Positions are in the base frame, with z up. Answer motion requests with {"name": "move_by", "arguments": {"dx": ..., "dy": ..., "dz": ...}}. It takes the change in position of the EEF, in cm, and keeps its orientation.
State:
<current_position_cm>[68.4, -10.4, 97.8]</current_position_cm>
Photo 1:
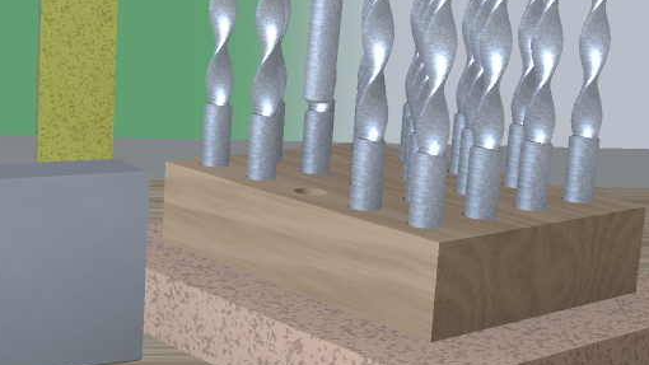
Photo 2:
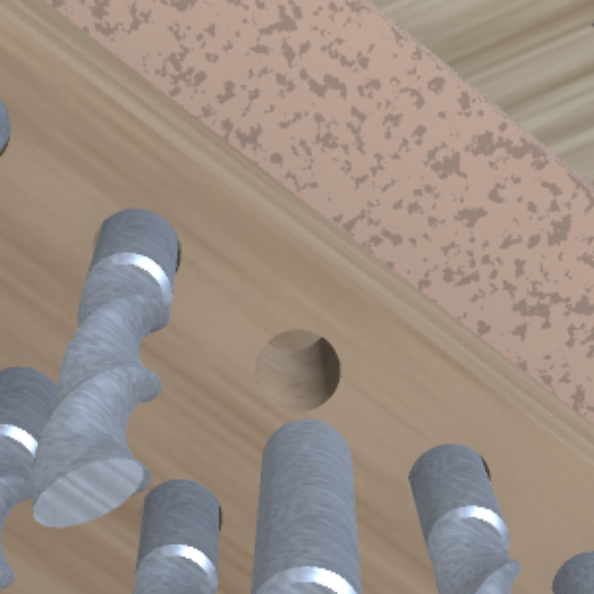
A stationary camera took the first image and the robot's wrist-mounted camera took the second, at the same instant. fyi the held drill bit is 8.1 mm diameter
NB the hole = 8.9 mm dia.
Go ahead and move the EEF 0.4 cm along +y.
{"name": "move_by", "arguments": {"dx": 0.0, "dy": 0.4, "dz": 0.0}}
